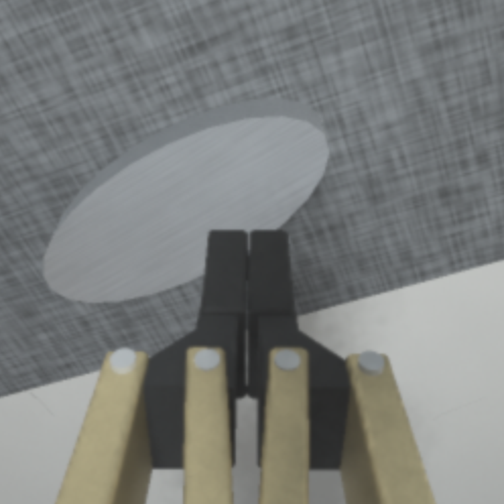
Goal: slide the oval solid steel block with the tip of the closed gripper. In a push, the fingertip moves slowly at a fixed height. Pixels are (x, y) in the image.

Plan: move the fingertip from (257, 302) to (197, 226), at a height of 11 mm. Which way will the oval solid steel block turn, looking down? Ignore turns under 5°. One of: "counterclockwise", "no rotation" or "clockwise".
no rotation

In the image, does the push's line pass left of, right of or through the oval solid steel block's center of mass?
Through it

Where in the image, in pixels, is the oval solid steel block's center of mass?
(179, 206)
